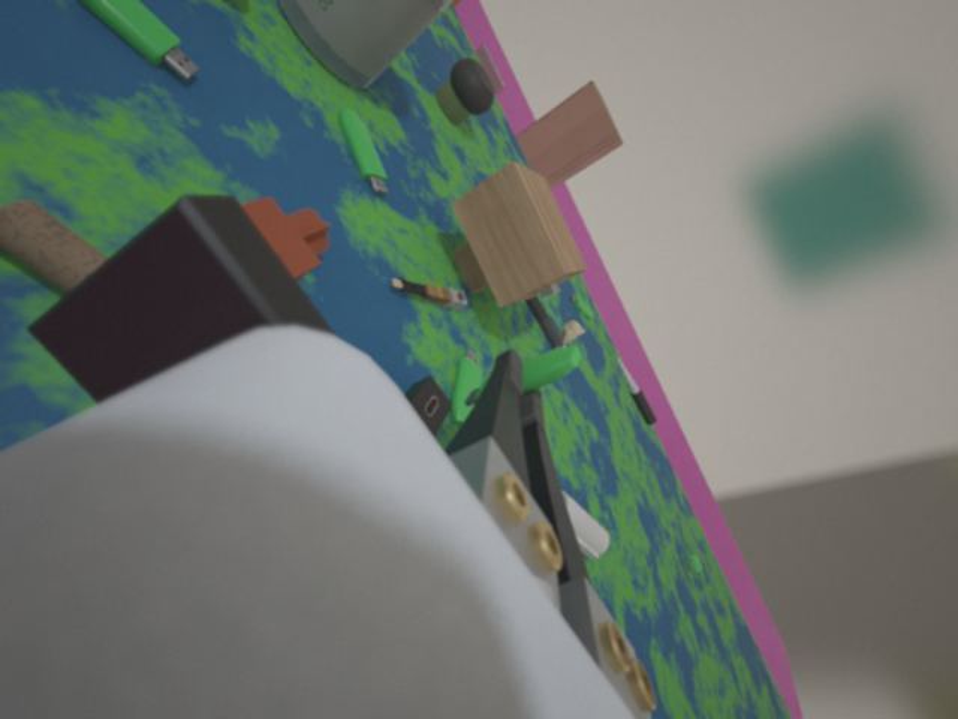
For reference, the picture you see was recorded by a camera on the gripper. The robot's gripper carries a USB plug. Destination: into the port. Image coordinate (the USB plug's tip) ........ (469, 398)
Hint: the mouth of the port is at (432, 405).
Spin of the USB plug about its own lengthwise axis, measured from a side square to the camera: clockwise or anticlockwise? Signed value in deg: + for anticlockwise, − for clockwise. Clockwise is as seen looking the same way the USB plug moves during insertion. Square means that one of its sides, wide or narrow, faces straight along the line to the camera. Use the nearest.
22

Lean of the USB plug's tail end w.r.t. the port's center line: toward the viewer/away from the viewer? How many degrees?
toward, 7°

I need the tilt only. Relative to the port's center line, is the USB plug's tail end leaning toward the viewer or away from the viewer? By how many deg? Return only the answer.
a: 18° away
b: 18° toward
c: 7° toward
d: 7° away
c

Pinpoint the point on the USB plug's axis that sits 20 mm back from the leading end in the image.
(516, 380)

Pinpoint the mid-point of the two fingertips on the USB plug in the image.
(518, 375)

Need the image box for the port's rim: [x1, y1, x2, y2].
[426, 397, 437, 414]

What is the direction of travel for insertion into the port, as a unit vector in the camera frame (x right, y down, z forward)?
[-0.80, 0.37, 0.48]

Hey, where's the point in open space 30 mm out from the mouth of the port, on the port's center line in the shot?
(500, 377)

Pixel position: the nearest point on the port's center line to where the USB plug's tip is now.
(468, 390)

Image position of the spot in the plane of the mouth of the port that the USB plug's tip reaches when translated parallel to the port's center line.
(433, 413)

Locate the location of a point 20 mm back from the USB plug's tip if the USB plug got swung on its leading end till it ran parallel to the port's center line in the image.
(519, 378)
